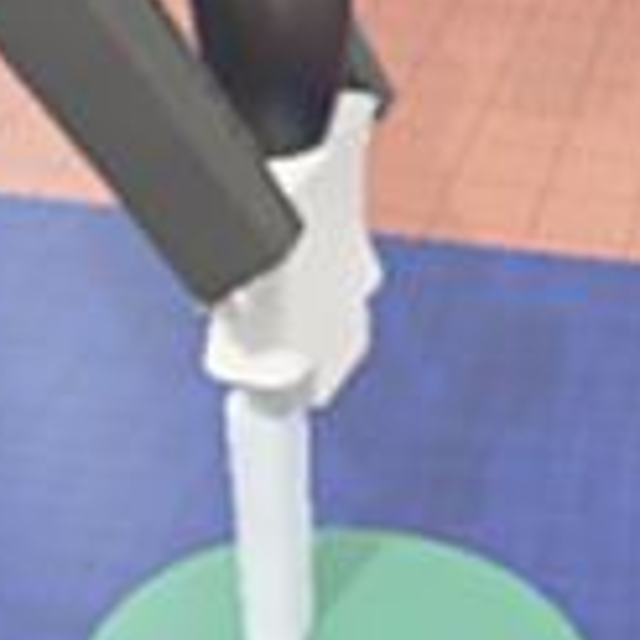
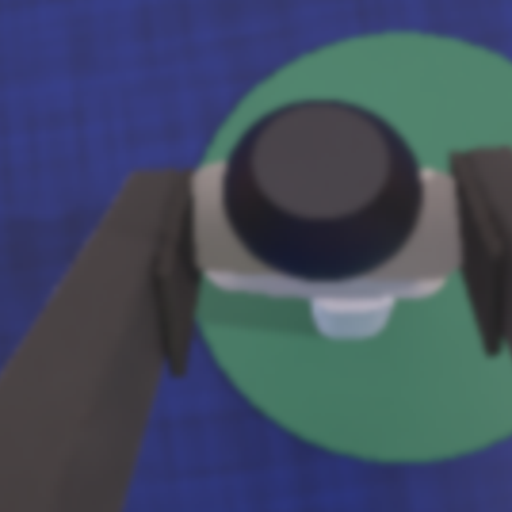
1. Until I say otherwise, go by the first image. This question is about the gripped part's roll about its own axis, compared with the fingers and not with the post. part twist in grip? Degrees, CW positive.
+6°
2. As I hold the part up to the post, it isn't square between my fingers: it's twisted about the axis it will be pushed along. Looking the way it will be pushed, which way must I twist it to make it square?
Counterclockwise
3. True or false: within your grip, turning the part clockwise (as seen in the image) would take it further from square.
True
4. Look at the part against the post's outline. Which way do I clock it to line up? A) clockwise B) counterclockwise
B
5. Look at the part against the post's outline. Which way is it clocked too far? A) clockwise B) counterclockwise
A
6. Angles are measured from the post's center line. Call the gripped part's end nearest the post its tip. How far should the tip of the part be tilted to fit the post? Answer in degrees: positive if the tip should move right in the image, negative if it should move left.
-2°
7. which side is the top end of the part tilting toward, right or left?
left
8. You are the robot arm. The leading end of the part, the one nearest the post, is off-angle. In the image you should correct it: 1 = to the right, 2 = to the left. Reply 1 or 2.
2
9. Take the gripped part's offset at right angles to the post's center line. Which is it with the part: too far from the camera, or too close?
Too far from the camera, 3 mm.
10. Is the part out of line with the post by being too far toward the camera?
No
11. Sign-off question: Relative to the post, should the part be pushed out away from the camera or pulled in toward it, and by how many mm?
In toward the camera, 3 mm
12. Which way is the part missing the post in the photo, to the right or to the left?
It's missing it to the right.
